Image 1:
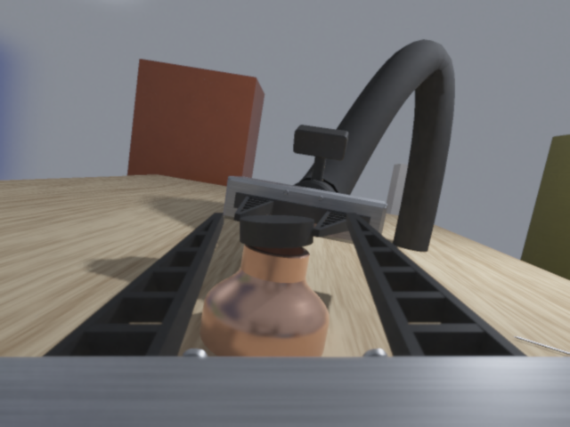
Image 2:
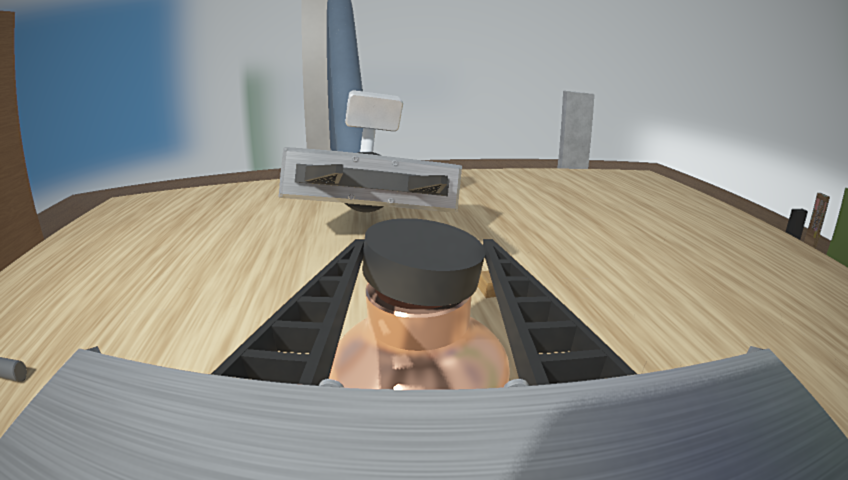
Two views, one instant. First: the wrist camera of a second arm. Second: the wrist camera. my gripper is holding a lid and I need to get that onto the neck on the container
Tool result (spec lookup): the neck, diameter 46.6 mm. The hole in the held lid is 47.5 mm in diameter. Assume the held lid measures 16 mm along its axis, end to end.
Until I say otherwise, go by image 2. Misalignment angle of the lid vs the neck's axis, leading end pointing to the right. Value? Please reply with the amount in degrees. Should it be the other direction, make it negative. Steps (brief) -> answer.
Leading end at (420, 273)
10 mm back along its center line: (423, 253)
If it were straight, that would be at (420, 252)
The difference has a component of 3.4 px to the right
At about 2.36 px/mm, that's 3.4 / 2.36 = 1.4 mm
Its top leans asin(1.4 / 10) = 8° that way, so its leading end points to the left
=> -8
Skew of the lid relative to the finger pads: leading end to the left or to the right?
Left
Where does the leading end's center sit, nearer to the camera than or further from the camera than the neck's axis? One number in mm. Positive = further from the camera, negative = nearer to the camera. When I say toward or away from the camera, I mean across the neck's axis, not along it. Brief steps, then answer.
Image 2: leading end at (420, 273), neck at (418, 285)
Image 1: leading end at (276, 241), neck at (277, 247)
Let g be the gap along the axis, d the offset away from image 2's camera, and s the offset to the right in image 2
s ≈ 0.9 mm
In image 2 it looks 5.2 mm out along the axis: 0.87 g + 0.5 d = 5.2
In image 1 it looks 3.9 mm out along the axis: 0.97 g - 0.22 d + 0.04 s = 3.9
Solving: g = 4.5 mm, d = 2.5 mm
=> 2.5
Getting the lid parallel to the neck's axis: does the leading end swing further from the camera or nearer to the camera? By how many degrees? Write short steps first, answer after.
If it were straight, the lid would be seen about 62° from end-on
It's seen about 62° from end-on
Its top leans 62 - 62 = 0°
=> 0 degrees
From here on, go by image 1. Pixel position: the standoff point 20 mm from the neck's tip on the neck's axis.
(282, 219)
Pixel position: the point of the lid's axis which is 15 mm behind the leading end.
(277, 219)
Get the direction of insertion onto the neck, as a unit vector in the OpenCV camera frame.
[-0.16, 0.98, 0.13]
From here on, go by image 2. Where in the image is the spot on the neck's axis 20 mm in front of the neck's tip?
(418, 243)
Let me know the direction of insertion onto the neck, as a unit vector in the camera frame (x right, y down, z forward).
[0.00, 0.92, 0.39]
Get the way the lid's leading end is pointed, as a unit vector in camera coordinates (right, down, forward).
[-0.14, 0.91, 0.40]
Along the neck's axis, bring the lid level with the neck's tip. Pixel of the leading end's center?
(420, 282)
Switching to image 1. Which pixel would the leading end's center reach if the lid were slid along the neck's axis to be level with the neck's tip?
(275, 247)
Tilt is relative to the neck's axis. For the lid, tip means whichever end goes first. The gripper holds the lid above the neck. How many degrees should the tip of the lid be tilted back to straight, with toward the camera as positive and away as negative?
-2°
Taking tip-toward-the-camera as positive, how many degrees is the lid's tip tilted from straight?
2 degrees
